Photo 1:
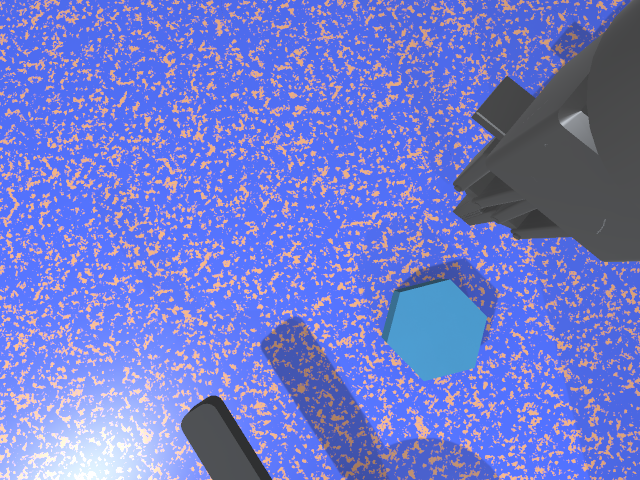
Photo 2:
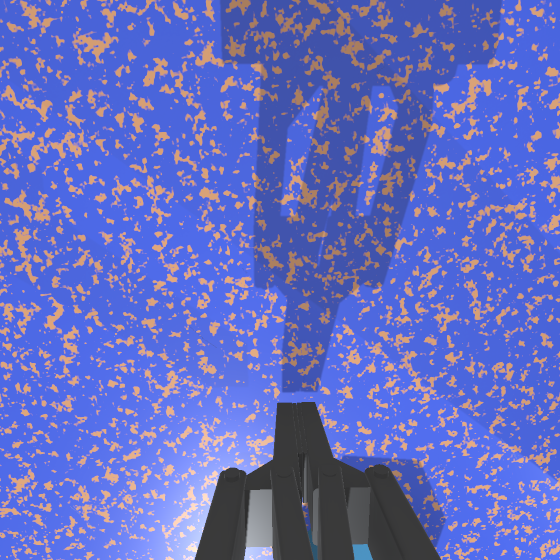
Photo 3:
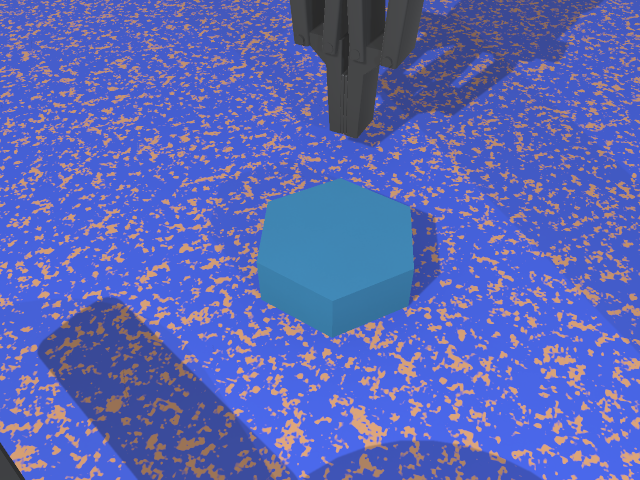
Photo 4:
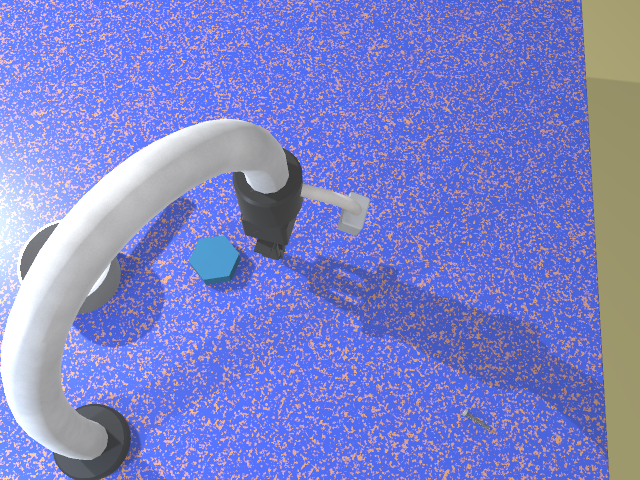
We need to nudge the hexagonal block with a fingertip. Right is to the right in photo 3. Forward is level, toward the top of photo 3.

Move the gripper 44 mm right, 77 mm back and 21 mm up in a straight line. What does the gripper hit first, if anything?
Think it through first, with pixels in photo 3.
Path of the gripper's tip: (351, 124) to (470, 191)
Height above the table: 15 mm to 36 mm
Nothing is in the way.
Answer: Nothing
